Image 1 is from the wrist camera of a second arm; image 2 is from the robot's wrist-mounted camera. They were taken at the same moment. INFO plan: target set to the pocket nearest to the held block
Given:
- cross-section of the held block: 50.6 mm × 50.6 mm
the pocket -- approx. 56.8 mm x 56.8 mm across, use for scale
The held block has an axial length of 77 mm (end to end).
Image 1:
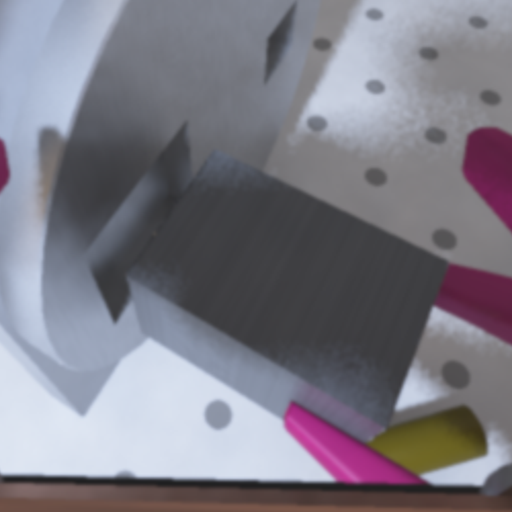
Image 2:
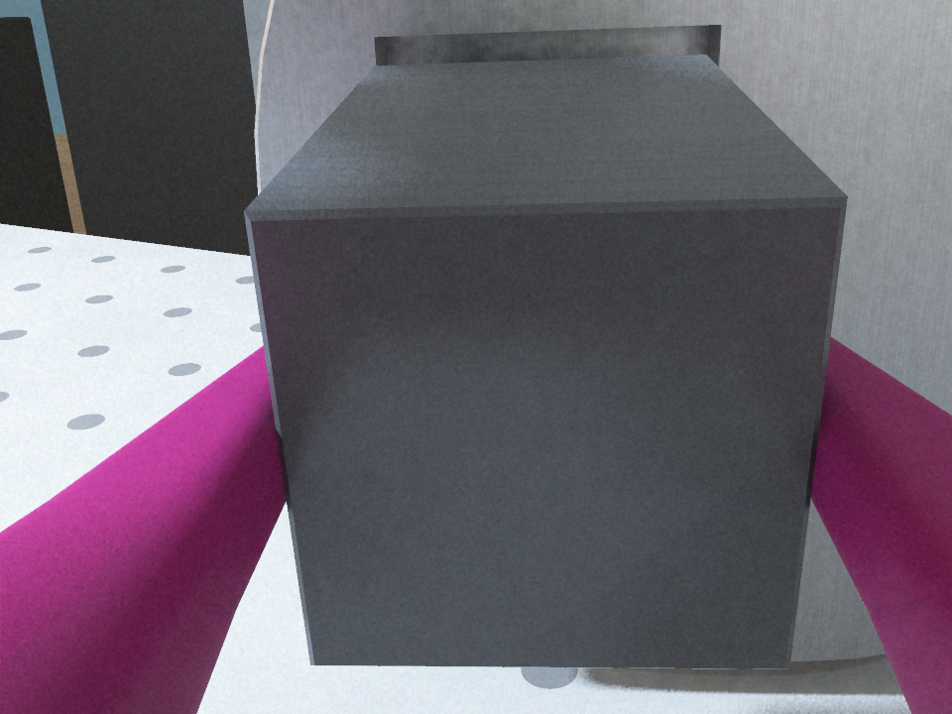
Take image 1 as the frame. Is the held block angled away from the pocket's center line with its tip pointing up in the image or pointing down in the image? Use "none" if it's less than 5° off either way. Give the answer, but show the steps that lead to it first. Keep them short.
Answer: Tip at [175, 244]
50 mm back along its center line: [311, 318]
If it were straight, that would be at [312, 316]
The difference has a component of 3.0 px down in the image
At about 3.27 px/mm, that's 3.0 / 3.27 = 0.9 mm
Its tail end leans asin(0.9 / 50) = 1° that way, so its tip points up in the image
Answer: none

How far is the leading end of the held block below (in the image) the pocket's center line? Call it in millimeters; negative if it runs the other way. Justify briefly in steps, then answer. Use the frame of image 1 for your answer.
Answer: Tip at [175, 244], pocket at [149, 226]
Gap along the axis ≈ 11.3 mm
Pushed straight in, it lands at [147, 229]
Its miss has a component of 3.4 px down in the image
Scale that way ≈ 2.93 px/mm
Offset = 3.4 / 2.93 = 1.2 mm
Answer: 1.2

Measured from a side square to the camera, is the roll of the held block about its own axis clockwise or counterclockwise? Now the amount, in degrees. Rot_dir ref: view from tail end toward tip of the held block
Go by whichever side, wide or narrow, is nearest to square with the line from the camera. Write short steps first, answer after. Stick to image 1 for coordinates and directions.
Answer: Across its tip, its midline runs from [134, 304] to [211, 190]
Square to the camera, that would run from [139, 310] to [209, 180]
So it's rolled about 21° clockwise
Answer: Clockwise, 21°

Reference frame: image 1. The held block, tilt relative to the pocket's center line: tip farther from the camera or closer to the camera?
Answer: Closer
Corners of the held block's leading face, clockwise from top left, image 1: [212, 150], [210, 222], [140, 329], [126, 273]
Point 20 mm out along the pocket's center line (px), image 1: [199, 252]
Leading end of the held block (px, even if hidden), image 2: [540, 218]
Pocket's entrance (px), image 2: [547, 201]
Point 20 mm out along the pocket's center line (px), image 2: [549, 232]
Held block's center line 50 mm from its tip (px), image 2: [542, 345]
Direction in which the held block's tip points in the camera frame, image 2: [0.06, -0.43, 0.90]
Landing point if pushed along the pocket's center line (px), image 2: [540, 201]
